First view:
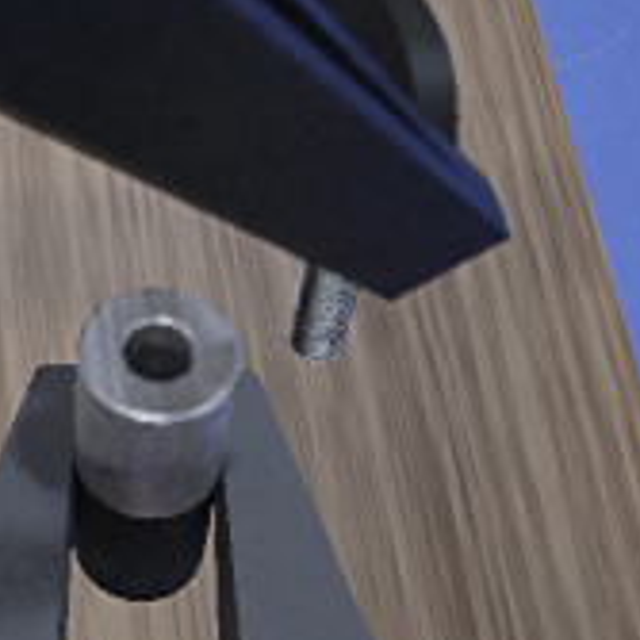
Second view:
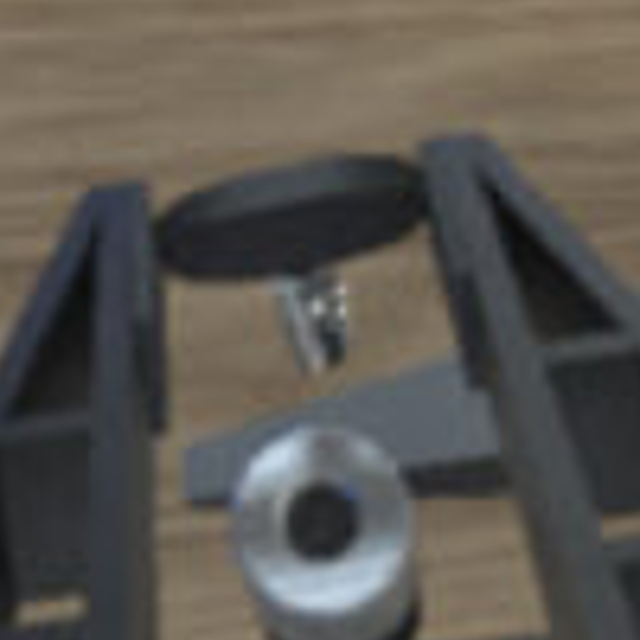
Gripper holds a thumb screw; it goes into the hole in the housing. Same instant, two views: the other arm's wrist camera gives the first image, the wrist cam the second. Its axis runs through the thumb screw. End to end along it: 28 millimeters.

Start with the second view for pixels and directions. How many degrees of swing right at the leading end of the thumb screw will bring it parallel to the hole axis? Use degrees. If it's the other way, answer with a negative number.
-0.7
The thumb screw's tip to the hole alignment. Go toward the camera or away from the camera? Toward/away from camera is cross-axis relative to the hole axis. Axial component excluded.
Toward
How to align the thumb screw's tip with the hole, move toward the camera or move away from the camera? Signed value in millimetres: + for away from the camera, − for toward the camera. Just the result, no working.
-10
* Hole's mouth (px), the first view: (158,348)
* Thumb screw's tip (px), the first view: (313,341)
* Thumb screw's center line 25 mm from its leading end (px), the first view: (389,47)
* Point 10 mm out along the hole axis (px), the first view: (168,254)
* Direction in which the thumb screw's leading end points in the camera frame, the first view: [-0.04, 0.72, 0.69]
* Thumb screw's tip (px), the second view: (319,343)
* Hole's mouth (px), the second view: (319,519)
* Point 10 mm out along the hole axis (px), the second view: (310,478)
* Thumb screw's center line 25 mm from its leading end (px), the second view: (288,207)
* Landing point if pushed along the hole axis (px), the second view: (322,355)
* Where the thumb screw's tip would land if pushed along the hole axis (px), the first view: (307,364)
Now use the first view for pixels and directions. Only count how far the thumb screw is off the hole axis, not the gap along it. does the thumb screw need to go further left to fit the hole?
yes
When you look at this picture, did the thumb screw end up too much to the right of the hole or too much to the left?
right
